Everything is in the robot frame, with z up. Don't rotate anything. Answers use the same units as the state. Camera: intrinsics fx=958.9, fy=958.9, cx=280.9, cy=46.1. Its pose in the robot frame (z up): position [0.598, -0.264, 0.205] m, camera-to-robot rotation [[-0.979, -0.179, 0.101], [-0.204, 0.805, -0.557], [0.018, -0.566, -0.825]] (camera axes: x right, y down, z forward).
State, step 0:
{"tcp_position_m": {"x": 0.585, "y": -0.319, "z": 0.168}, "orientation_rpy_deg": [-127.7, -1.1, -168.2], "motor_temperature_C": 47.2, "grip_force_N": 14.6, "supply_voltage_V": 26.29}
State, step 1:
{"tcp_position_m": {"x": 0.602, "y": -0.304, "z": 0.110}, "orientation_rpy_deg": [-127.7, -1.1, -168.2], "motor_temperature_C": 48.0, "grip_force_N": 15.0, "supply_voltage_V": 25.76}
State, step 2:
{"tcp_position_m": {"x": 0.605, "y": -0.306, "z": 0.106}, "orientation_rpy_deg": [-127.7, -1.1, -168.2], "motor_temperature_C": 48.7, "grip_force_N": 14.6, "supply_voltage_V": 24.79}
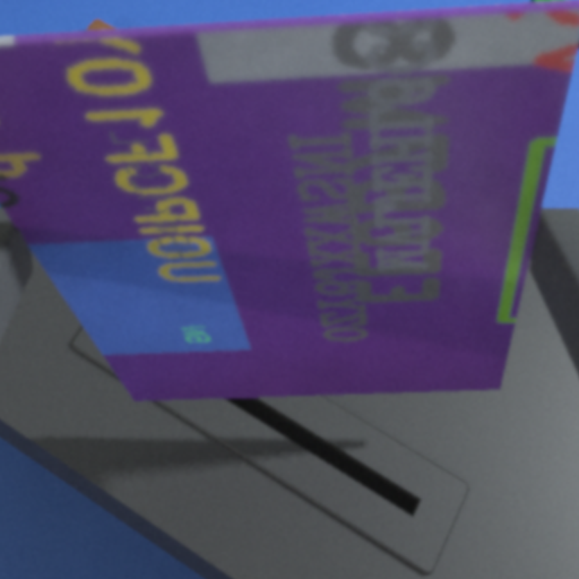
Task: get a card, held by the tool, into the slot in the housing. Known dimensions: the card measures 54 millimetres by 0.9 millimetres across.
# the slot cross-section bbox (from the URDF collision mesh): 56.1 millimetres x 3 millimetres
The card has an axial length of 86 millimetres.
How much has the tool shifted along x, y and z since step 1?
{"x": 0.003, "y": -0.002, "z": -0.004}
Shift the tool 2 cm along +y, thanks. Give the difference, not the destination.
{"x": 0.000, "y": 0.020, "z": 0.000}
